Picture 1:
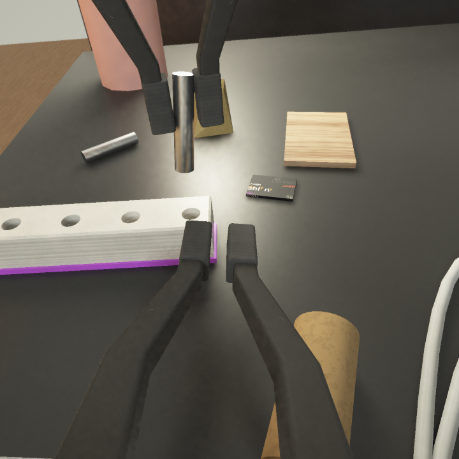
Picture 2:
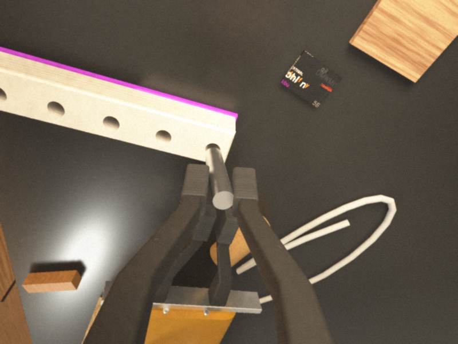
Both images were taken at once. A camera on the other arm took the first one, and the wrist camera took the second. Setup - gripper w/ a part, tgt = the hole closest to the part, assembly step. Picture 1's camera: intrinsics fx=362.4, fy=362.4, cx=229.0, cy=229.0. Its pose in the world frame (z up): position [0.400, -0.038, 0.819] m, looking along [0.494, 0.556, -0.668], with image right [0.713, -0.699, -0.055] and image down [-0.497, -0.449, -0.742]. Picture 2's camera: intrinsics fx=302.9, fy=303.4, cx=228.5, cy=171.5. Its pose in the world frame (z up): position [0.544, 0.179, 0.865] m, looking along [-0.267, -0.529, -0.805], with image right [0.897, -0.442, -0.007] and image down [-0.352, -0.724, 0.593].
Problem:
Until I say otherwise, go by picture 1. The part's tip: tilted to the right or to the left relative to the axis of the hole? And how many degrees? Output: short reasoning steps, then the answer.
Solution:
Tip at [184, 169]
30 mm back along its center line: [183, 110]
If it were straight, that would be at [175, 114]
The difference has a component of 8.7 px to the right
At about 2.13 px/mm, that's 8.7 / 2.13 = 4.1 mm
Its tail end leans asin(4.1 / 30) = 8° that way, so its tip points to the left
=> left, 8°

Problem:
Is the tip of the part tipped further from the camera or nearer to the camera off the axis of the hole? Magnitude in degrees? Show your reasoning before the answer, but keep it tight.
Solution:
If it were straight, the part would be seen about 58° from end-on
It's seen about 66° from end-on
Its tail end leans 66 - 58 = 8° further from the camera, so its tip points nearer to the camera
=> nearer, 8°

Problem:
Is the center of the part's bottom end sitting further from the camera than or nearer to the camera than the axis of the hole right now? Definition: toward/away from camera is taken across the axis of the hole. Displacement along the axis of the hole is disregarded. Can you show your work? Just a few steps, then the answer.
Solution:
Picture 1: tip at [184, 169], hole at [191, 213]
Picture 2: tip at [213, 155], hole at [212, 149]
Let g be the gap along the axis, d the offset away from picture 1's camera, and s the offset to the right in picture 1
s ≈ 0.3 mm
In picture 1 it looks 23.3 mm out along the axis: 0.78 g + 0.63 d = 23.3
In picture 2 it looks 3.1 mm out along the axis: 0.54 g - 0.84 d + 0.02 s = 3.1
Solving: g = 21.6 mm, d = 10.2 mm
=> further
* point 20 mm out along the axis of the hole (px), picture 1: [186, 182]
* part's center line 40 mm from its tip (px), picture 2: [221, 192]
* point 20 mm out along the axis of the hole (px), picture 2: [211, 167]
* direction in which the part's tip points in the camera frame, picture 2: [-0.15, -0.49, 0.86]
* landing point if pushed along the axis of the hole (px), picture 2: [214, 136]
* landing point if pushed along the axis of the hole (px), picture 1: [189, 202]
